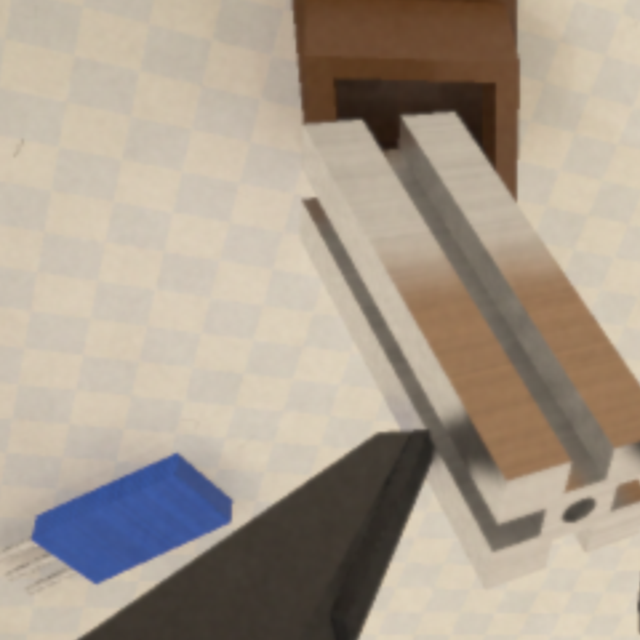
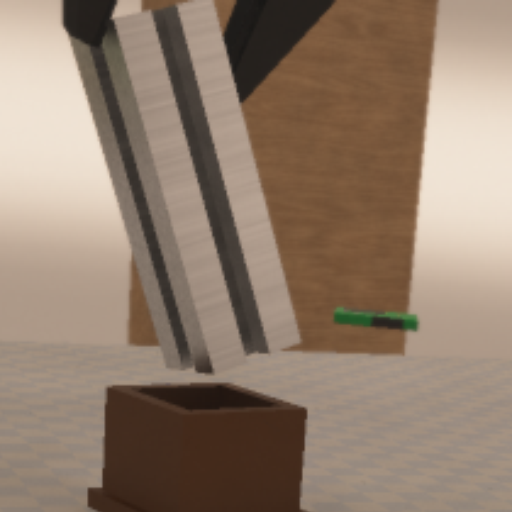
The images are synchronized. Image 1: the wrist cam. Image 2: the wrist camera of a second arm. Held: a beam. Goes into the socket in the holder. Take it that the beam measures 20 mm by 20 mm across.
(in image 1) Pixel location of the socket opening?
(419, 145)

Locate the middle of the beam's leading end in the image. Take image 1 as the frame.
(377, 175)

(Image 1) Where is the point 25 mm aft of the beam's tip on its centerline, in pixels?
(446, 290)

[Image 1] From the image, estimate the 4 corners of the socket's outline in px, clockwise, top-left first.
(333, 77), (496, 82), (494, 205), (342, 207)

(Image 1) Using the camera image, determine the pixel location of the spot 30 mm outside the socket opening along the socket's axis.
(432, 260)

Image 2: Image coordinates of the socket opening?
(206, 397)

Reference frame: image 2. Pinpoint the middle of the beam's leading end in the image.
(233, 355)

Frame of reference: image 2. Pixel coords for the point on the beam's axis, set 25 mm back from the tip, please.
(198, 229)

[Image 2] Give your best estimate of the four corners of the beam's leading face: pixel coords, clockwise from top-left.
(166, 368), (250, 337), (301, 342), (214, 374)

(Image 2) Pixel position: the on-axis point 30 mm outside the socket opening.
(215, 241)

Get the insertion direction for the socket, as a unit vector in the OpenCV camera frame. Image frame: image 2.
[-0.10, 0.95, 0.28]

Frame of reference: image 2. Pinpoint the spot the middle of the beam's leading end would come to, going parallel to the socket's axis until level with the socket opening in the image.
(230, 396)

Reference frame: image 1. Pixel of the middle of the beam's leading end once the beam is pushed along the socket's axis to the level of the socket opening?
(375, 147)

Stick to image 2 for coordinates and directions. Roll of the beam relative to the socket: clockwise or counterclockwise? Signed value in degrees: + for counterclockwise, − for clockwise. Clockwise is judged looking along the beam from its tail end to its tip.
-4

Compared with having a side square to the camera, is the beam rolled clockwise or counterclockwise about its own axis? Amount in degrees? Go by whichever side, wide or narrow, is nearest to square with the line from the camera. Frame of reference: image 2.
27 deg counterclockwise

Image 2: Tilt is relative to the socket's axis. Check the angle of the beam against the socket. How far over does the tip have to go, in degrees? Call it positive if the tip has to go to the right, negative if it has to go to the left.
-19°

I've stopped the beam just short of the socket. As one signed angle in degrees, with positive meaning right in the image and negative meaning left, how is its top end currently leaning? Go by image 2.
-19°

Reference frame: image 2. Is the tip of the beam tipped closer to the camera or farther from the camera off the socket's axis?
Farther

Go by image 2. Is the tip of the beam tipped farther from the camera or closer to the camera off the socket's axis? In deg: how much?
3 deg farther

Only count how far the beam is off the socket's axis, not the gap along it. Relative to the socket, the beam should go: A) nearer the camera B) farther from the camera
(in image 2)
A

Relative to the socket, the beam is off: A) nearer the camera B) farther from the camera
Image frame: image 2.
B

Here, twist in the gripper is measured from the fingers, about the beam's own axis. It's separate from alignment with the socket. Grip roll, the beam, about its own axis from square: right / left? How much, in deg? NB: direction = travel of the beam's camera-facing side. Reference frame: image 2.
17 deg left

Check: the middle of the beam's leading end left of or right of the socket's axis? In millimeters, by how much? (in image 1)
5.9 mm left
